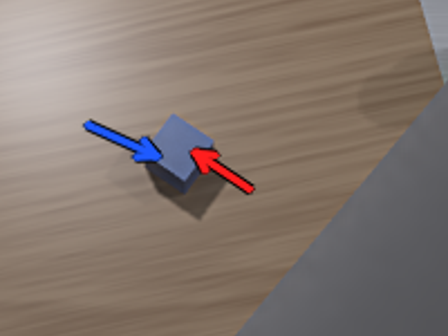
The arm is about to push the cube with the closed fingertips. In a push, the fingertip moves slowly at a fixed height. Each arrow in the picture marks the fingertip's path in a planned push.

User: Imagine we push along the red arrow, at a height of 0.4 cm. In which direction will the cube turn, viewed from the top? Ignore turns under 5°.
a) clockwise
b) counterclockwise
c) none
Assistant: b

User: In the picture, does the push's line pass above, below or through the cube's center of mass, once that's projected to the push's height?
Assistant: Above it

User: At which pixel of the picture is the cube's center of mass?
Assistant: (178, 154)

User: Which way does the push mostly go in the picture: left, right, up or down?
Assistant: left
